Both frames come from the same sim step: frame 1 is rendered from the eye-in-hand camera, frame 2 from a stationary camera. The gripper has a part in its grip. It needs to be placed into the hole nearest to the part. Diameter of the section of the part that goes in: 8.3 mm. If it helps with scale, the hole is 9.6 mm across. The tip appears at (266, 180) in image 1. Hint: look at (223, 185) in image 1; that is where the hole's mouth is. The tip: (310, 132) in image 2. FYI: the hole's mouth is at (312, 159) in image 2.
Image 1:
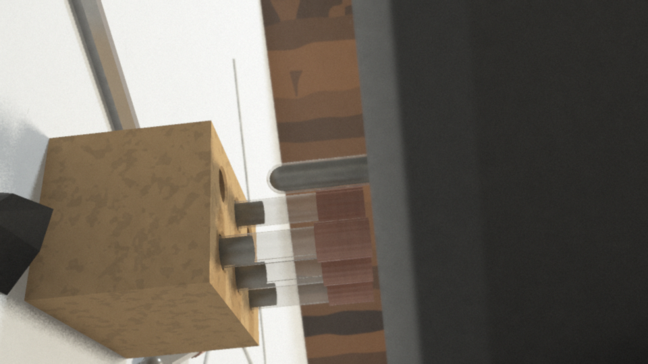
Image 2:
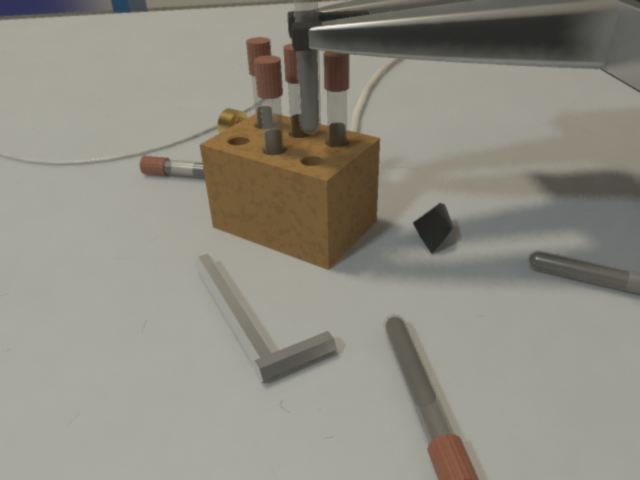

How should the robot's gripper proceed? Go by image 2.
It's lined up and straight, so guide it straight in.
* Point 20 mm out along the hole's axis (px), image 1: (296, 177)
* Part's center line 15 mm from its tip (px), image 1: (321, 174)
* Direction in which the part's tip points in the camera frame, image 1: [-0.99, 0.11, 0.04]
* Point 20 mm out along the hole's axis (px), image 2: (311, 113)
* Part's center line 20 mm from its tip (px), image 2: (308, 83)
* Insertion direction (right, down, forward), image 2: [0.02, 0.82, 0.57]
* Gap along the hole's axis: 12 mm
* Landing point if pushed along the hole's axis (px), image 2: (311, 160)
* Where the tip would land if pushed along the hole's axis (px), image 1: (223, 184)
